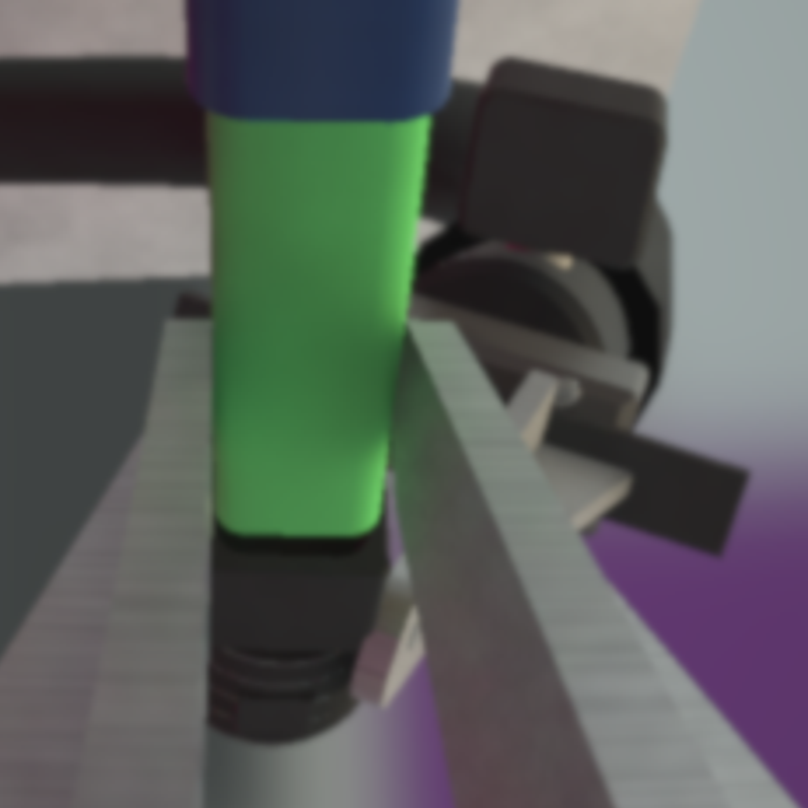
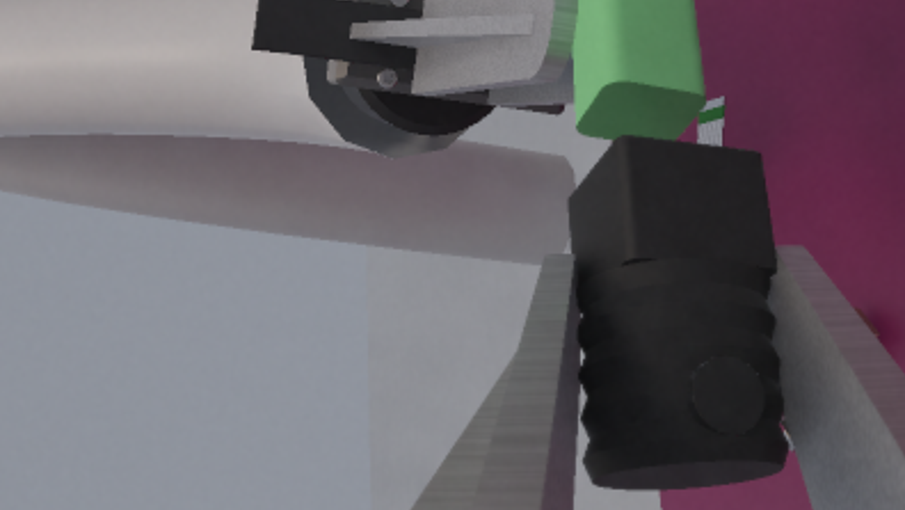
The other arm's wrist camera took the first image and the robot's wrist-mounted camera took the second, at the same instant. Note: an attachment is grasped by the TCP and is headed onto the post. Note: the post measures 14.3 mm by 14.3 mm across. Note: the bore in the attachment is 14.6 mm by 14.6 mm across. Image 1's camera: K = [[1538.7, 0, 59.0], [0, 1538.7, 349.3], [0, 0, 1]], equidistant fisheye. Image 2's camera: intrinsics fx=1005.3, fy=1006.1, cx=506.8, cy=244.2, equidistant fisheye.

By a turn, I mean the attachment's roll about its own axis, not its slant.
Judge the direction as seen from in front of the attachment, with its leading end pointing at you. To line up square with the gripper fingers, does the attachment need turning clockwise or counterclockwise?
clockwise

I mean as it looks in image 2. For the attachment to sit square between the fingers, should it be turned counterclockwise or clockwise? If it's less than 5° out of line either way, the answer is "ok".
counterclockwise
